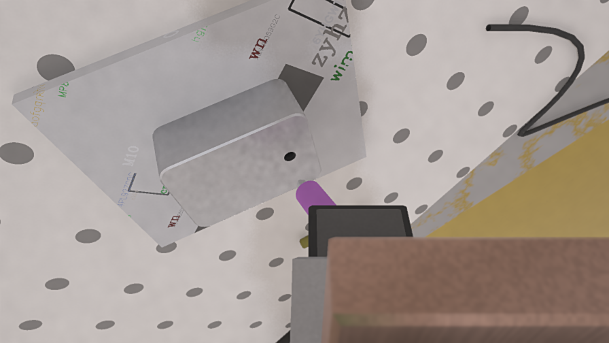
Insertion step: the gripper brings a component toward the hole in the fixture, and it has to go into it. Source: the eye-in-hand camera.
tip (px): [299, 181]
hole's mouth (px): [289, 156]
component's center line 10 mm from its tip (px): [311, 197]
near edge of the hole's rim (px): [288, 152]
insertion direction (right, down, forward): [-0.36, -0.68, 0.64]
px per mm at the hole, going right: 2.9
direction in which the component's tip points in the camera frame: [-0.39, -0.46, 0.79]
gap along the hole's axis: 10 mm
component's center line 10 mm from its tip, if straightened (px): [310, 203]
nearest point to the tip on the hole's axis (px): [299, 176]
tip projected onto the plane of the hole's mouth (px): [290, 161]
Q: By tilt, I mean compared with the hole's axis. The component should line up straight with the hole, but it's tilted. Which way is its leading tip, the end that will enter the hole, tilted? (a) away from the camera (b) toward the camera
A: a
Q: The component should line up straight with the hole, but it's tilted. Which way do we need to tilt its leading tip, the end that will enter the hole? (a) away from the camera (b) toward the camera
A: b
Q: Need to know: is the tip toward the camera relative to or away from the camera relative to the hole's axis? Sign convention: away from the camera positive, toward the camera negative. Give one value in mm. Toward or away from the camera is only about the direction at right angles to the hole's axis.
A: +3
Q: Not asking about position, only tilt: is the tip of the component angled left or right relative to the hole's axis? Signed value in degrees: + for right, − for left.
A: -7
